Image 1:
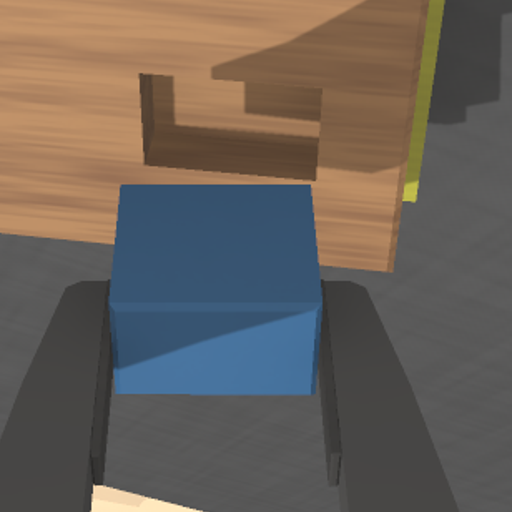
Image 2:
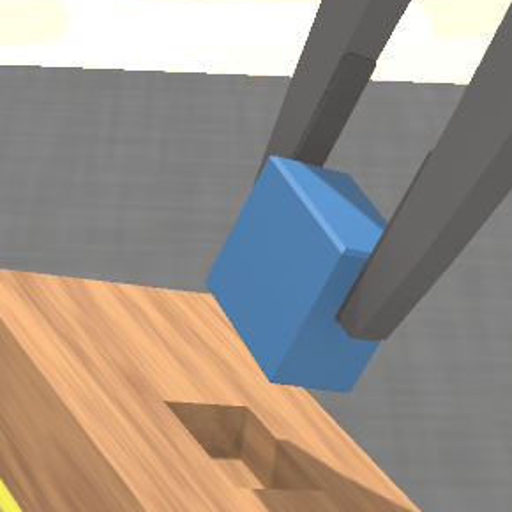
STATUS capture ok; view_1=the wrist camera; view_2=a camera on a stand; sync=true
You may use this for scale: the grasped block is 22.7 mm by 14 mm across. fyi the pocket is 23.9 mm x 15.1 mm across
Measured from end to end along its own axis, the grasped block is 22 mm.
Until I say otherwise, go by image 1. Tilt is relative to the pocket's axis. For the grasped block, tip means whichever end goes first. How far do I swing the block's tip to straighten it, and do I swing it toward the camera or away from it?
4°, toward the camera
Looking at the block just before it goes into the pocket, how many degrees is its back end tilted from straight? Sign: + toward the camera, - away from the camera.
+4°
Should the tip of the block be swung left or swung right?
It should be swung right.
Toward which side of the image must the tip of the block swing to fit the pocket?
Right
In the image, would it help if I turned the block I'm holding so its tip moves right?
Yes
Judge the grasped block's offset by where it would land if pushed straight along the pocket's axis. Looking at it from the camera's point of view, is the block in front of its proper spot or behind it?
behind
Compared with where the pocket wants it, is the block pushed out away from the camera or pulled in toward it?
Pushed out
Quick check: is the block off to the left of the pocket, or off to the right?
It's off to the right.
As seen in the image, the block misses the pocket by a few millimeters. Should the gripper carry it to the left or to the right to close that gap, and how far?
To the left, 1.2 mm
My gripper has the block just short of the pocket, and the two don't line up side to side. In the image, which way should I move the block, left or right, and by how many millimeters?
Left, 1.2 mm
